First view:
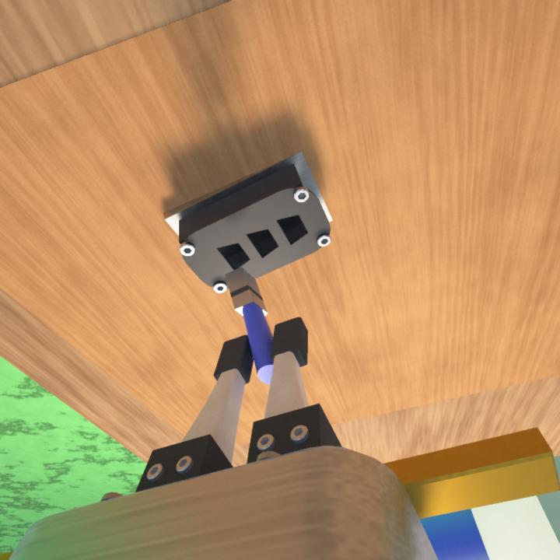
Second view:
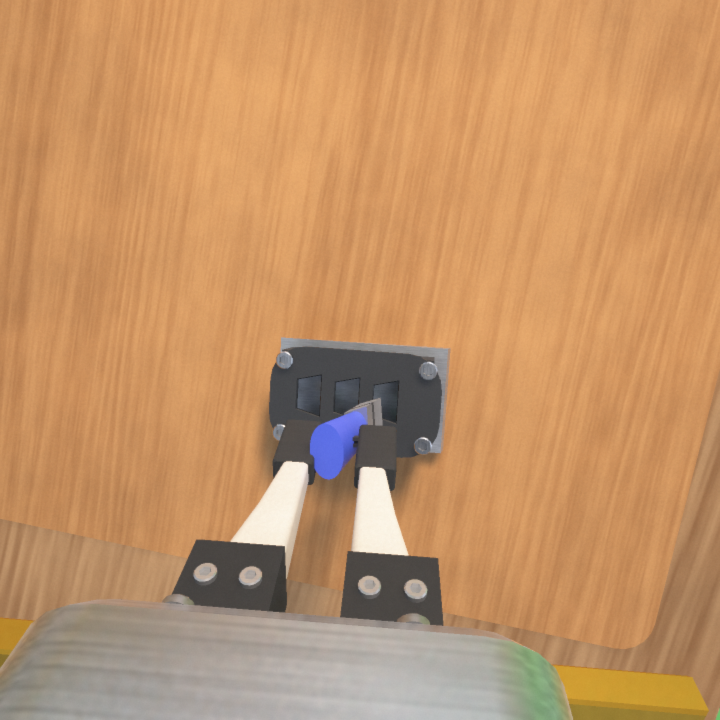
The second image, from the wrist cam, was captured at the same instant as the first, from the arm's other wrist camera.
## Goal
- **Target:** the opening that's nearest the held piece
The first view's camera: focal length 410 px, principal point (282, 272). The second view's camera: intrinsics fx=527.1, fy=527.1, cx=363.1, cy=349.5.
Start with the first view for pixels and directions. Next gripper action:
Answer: Swing the held piece's back end 6° left, pivoting on its leading end. Roll it 8° clockwise, as seen from its back end. Move the held piece 1.4 mm left and 3.4 mm farther from the camera. Then push it straight in.
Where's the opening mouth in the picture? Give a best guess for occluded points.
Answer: (235, 255)
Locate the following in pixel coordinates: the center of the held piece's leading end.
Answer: (241, 277)
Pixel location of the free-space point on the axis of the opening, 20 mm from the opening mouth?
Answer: (239, 287)
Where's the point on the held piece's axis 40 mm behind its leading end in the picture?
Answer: (266, 354)
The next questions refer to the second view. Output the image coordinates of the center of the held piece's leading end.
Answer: (371, 417)
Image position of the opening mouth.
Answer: (384, 401)
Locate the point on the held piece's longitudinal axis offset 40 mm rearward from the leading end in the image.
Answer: (336, 443)
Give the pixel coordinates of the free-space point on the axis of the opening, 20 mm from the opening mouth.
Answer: (379, 411)
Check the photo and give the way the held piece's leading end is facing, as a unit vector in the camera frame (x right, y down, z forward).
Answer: [0.25, -0.05, 0.97]
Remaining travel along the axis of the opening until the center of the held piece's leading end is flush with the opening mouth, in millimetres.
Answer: 17.7 mm
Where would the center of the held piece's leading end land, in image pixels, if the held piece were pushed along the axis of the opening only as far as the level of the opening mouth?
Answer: (377, 407)
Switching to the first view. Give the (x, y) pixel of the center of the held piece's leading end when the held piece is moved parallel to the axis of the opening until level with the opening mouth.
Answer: (237, 249)
